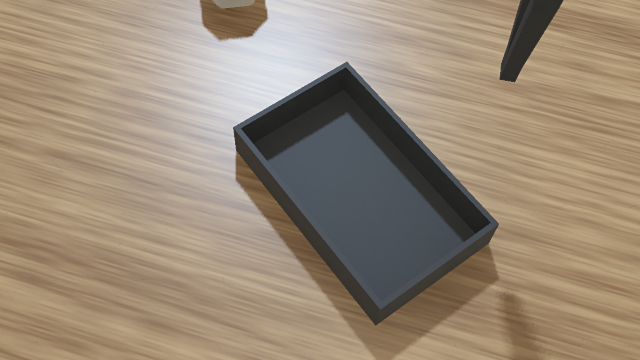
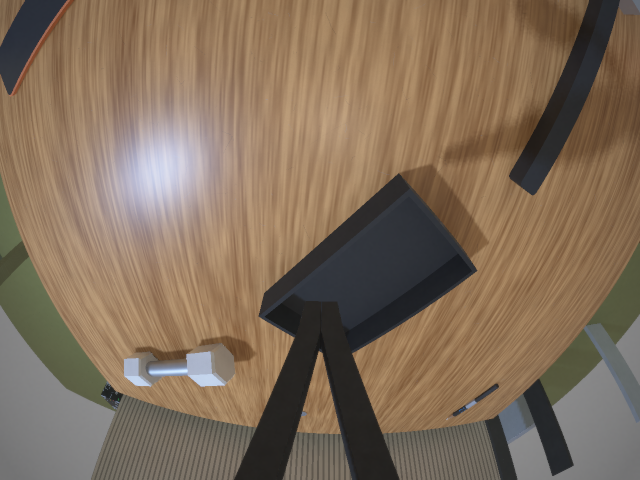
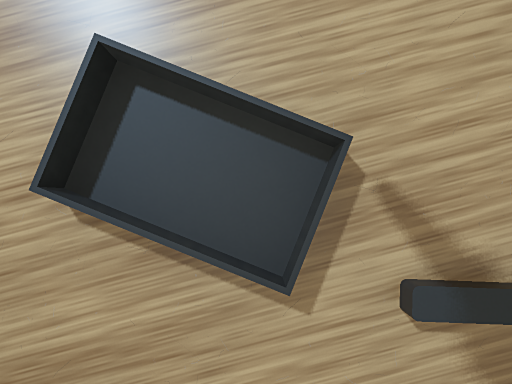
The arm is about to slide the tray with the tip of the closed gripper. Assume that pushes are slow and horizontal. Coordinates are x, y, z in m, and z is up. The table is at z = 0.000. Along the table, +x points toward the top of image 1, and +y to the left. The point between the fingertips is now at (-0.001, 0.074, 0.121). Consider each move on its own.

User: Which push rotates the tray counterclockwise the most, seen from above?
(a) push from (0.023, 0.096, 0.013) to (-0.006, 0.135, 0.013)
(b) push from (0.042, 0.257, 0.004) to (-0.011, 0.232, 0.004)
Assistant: (b)

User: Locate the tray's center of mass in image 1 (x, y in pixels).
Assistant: (359, 189)

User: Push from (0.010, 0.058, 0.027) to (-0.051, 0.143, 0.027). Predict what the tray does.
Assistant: It slides, and turns clockwise by about 25° (seen from above).

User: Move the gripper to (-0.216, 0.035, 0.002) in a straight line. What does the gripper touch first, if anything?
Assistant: The hammer

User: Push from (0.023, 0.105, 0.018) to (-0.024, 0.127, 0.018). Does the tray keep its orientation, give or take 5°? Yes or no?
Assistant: No

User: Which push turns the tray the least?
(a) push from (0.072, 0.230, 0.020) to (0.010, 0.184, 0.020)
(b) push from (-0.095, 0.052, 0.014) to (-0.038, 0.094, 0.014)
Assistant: (a)

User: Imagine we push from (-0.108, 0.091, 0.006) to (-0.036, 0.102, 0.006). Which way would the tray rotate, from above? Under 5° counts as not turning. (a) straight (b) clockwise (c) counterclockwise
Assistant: c

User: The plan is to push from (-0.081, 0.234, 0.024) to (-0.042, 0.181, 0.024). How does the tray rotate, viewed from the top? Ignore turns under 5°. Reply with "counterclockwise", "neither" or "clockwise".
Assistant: neither
